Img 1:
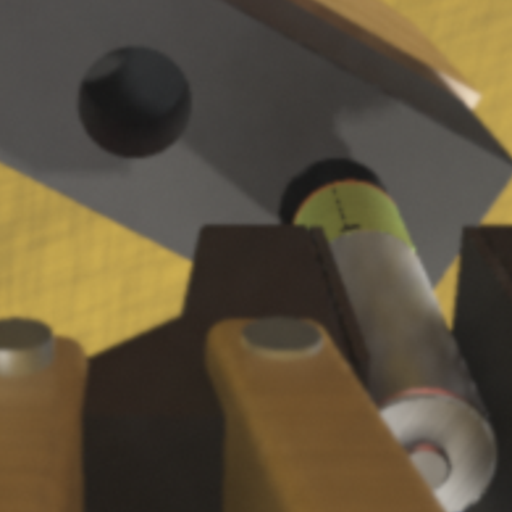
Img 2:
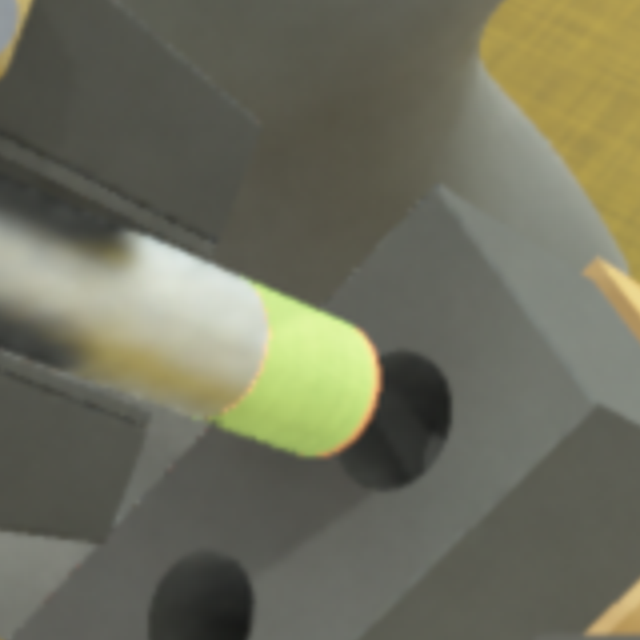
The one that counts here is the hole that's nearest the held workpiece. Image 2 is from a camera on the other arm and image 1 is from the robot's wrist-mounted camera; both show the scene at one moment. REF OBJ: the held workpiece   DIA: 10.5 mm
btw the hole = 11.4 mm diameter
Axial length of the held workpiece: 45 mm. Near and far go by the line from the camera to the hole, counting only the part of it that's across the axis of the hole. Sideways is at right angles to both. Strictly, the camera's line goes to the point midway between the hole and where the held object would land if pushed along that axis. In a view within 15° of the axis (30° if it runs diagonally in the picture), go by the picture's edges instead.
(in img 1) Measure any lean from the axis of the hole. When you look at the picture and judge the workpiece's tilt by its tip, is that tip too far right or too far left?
The tip is too far right.
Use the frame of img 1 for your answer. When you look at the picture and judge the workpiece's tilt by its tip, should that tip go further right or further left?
The tip should go further left.
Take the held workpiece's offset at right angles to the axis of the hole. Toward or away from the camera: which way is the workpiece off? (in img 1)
Toward the camera
